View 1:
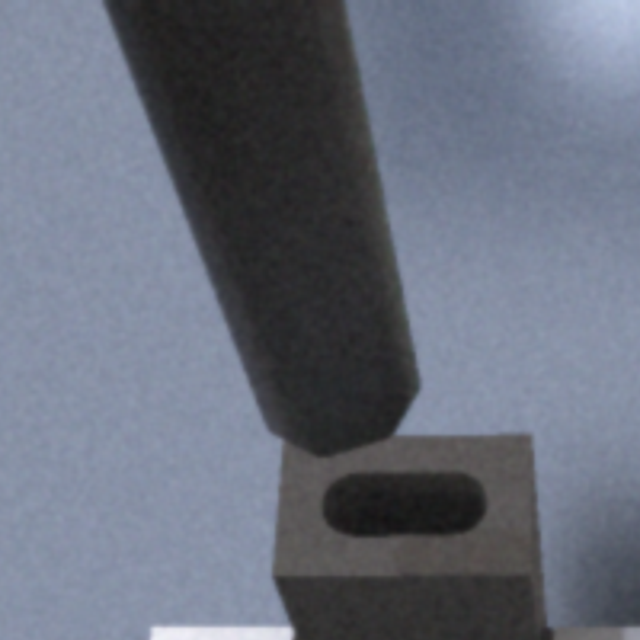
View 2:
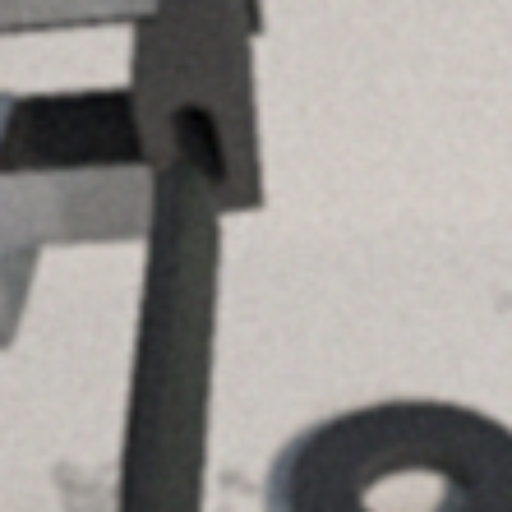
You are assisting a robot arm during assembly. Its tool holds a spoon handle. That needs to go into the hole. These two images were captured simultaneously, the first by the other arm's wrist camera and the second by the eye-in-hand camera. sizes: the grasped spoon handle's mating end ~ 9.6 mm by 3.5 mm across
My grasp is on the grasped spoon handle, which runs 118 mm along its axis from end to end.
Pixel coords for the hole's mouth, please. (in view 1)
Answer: (404, 503)
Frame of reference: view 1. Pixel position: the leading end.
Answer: (352, 434)
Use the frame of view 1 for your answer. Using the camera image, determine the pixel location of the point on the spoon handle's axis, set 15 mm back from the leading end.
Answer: (309, 285)
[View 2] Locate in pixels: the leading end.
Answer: (191, 182)
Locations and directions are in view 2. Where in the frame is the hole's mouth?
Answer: (198, 149)
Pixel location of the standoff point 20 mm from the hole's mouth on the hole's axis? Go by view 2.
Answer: (201, 274)
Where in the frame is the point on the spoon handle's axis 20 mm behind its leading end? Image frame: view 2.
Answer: (177, 320)
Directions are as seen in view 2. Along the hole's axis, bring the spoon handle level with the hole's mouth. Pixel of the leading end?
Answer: (190, 132)
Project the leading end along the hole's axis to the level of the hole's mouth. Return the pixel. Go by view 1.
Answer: (371, 509)
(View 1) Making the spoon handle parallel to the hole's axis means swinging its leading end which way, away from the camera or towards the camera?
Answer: towards
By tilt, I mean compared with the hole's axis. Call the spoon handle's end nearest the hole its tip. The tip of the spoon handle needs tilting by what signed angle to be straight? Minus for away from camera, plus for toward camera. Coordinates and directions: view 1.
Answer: +4°
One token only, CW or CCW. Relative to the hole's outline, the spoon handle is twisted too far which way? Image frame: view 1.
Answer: CCW
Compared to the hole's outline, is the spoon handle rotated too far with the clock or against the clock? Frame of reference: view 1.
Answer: against
